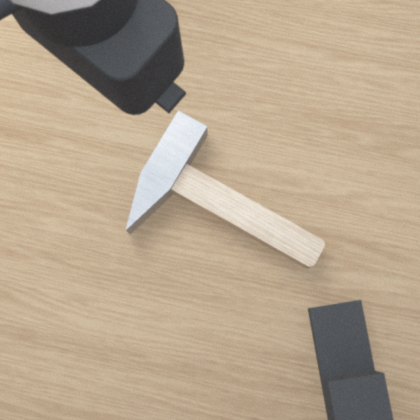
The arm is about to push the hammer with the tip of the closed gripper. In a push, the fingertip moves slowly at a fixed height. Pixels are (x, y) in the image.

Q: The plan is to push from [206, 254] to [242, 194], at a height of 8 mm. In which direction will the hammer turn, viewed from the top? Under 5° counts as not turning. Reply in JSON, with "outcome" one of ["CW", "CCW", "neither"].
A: {"outcome": "CCW"}
